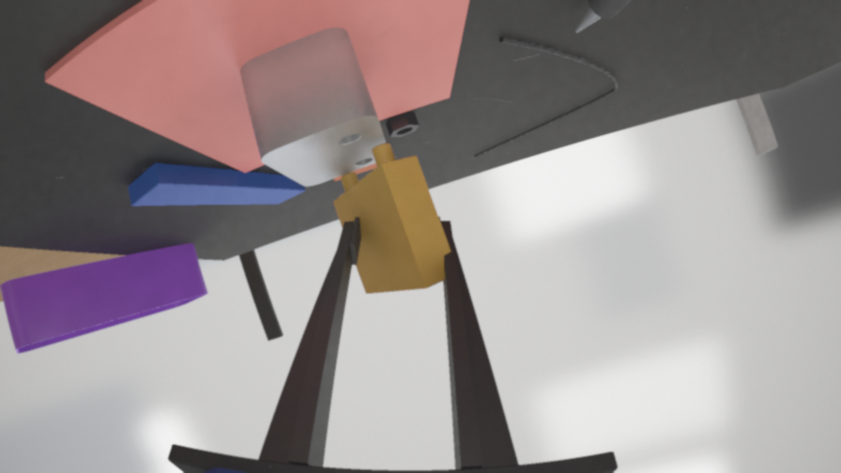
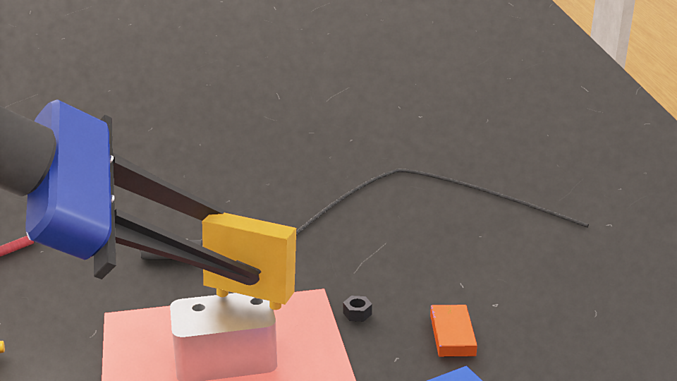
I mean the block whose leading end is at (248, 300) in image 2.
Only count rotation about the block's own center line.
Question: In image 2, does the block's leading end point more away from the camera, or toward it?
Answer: away
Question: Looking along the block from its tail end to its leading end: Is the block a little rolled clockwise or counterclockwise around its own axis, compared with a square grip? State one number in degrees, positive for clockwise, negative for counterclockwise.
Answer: 32
